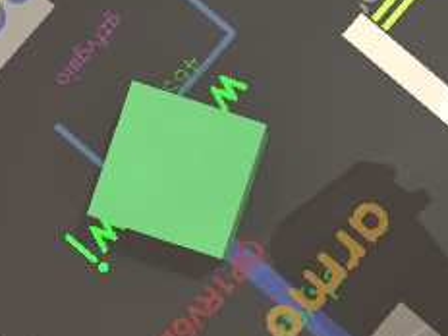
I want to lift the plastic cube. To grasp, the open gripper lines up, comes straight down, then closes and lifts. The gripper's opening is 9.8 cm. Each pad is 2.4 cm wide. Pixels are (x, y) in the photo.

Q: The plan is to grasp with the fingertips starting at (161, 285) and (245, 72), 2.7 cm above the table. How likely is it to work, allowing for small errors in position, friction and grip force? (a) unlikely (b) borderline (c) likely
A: c
